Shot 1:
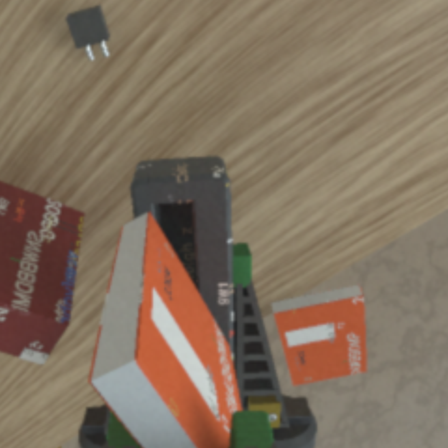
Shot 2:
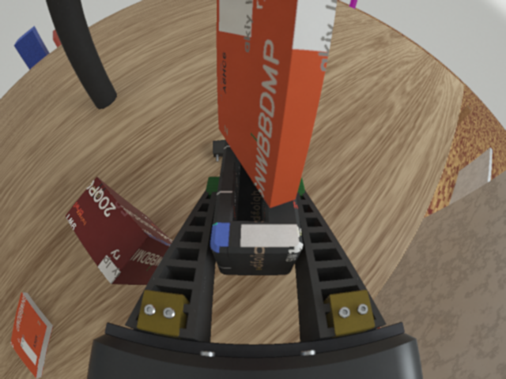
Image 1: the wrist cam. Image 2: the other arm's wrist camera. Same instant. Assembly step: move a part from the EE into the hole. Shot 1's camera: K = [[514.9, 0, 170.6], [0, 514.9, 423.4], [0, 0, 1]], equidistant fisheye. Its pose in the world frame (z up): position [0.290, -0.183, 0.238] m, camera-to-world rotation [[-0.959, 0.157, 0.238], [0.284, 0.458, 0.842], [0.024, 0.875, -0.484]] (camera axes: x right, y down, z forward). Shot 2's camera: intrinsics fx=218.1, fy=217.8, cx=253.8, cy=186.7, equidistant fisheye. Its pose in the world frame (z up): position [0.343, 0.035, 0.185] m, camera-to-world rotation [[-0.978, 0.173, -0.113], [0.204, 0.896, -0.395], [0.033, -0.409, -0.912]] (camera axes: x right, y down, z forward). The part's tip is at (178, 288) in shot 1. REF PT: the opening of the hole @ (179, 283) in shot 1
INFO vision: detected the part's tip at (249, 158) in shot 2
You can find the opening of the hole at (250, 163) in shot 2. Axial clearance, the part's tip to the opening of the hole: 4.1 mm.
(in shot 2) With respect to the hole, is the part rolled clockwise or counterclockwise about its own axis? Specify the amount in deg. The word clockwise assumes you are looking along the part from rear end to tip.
25° counterclockwise
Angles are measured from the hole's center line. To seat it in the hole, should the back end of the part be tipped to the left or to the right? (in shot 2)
left
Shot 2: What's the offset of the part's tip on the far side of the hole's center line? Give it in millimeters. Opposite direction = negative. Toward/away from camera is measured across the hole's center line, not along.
0.0
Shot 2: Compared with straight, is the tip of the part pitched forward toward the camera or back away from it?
The tip is pitched forward toward the camera.
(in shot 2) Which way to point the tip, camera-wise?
Away from the camera.
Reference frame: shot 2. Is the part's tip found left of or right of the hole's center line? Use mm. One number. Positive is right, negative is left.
-0.2
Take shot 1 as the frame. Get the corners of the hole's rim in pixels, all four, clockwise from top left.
(153, 205), (192, 202), (200, 351), (168, 353)
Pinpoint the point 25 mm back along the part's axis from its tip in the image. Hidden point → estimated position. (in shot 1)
(180, 315)
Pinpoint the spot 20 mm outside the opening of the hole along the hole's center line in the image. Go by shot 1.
(179, 306)
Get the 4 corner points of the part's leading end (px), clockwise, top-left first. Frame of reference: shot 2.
(220, 130), (236, 127), (292, 200), (271, 207)
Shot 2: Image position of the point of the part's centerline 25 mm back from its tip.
(251, 117)
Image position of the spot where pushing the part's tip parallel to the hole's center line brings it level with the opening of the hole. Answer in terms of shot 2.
(249, 164)
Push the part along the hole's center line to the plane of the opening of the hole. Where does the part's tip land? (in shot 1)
(178, 283)
